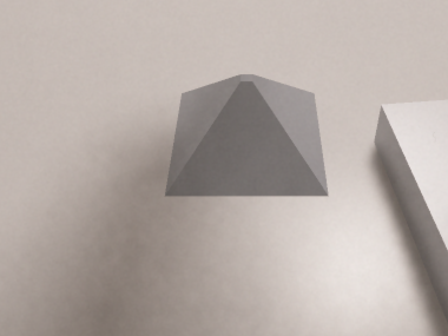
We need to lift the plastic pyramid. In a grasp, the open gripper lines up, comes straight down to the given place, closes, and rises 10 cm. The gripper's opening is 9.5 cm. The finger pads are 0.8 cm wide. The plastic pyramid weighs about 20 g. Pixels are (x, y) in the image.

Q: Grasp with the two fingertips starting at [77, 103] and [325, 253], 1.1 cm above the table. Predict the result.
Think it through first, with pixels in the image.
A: Way in: clear.
Between the pads: nothing. They close 0.5 cm short of it.
Answer: The fingers miss it, and close on air.
